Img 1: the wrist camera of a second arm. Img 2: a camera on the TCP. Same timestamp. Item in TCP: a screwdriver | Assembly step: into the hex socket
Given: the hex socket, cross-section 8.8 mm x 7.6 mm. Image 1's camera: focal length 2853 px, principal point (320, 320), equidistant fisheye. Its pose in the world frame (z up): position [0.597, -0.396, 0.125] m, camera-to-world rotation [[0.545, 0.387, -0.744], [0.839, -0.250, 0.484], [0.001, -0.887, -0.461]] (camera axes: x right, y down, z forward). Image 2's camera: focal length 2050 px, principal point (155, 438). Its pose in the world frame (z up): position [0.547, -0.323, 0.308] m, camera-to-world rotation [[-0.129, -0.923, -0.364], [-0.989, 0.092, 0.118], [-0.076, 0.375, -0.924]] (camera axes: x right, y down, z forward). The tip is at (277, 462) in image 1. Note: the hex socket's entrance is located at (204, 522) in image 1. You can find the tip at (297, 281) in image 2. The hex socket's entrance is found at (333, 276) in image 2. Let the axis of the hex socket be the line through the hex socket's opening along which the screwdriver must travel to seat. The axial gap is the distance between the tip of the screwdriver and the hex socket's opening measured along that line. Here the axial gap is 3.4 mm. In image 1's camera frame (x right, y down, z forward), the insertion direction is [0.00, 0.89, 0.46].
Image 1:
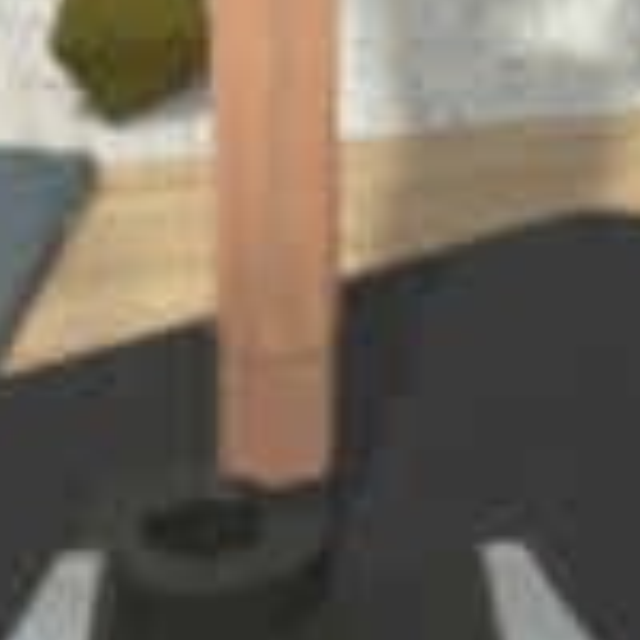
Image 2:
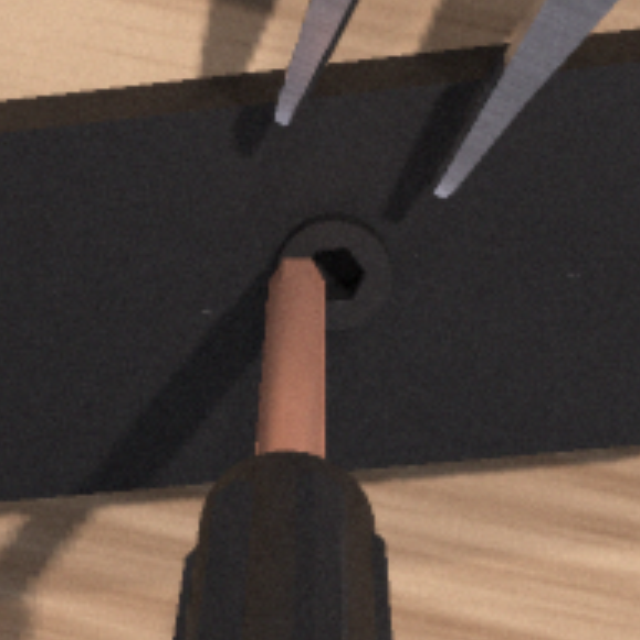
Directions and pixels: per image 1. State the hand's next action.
Twist the screwdriver 7 degrees counterclockwise, as seen from its back end. Move the screwdriver 4.8 mm left and 1.8 mm toward the camera. Then push it straight in.
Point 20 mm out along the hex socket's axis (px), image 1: (198, 248)
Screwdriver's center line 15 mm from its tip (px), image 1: (275, 257)
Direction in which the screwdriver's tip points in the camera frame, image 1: [0.00, 0.89, 0.46]
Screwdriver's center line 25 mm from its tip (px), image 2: (294, 339)
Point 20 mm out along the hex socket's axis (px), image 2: (334, 321)
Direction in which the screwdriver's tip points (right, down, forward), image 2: [0.08, -0.37, 0.92]
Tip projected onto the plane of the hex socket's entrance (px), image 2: (297, 273)
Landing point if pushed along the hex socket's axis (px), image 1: (277, 507)
